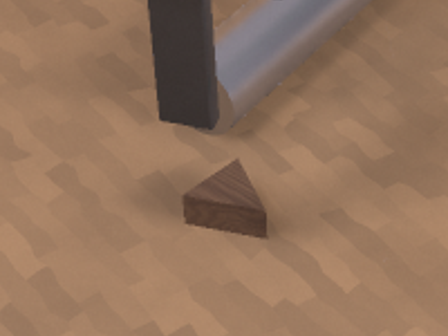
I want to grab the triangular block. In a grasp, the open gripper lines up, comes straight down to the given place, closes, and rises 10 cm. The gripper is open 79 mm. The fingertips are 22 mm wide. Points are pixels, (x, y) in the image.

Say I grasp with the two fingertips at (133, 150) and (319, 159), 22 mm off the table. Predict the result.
The fingers miss it, and close on air.
